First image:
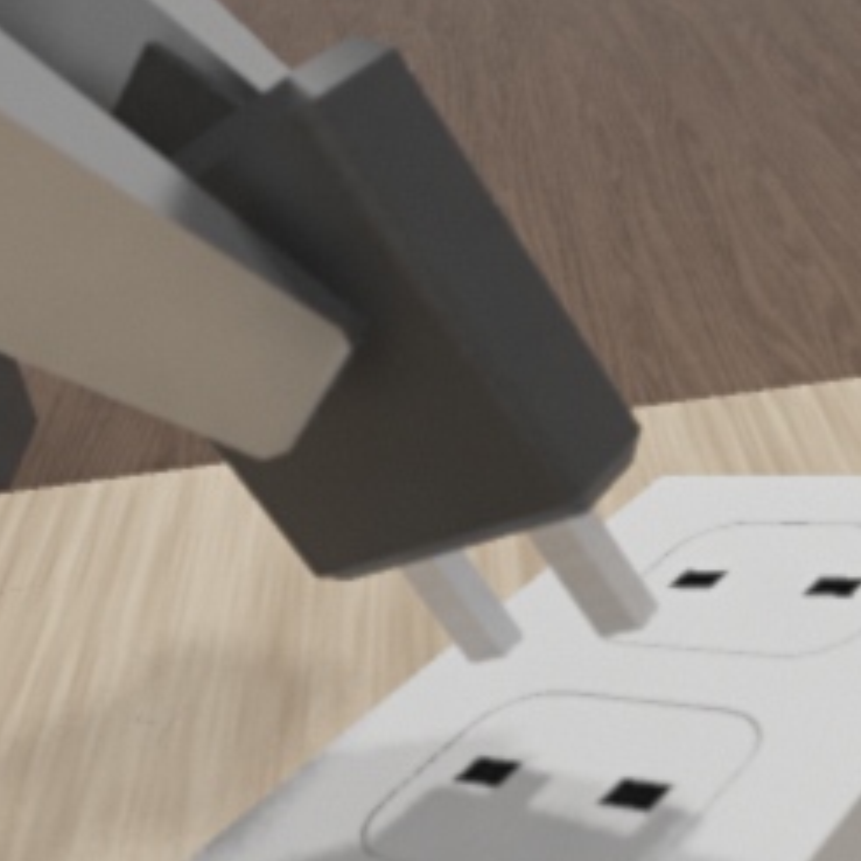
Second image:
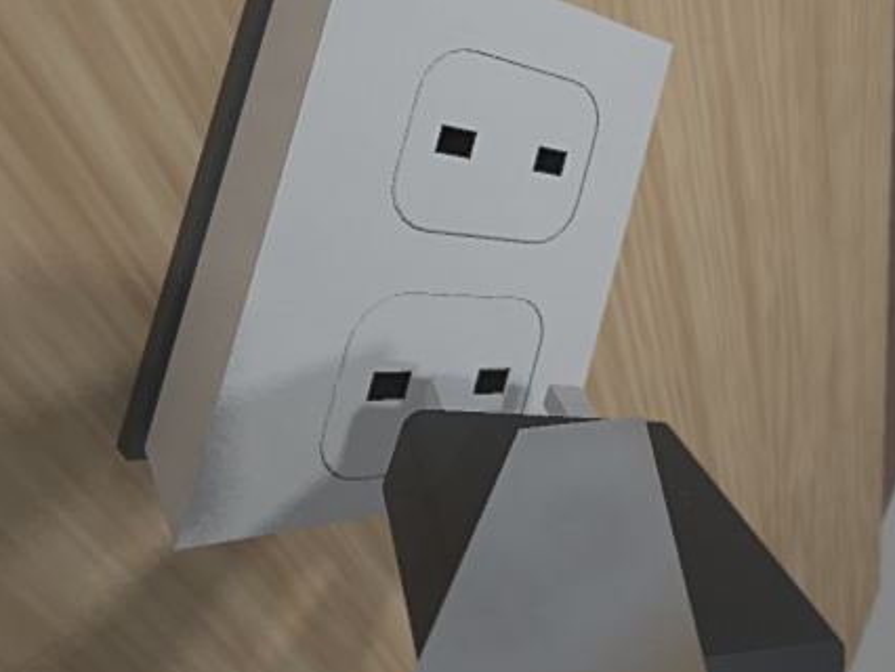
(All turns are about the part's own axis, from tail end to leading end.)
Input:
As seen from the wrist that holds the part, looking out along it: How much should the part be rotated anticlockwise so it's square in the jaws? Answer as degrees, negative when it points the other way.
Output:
28
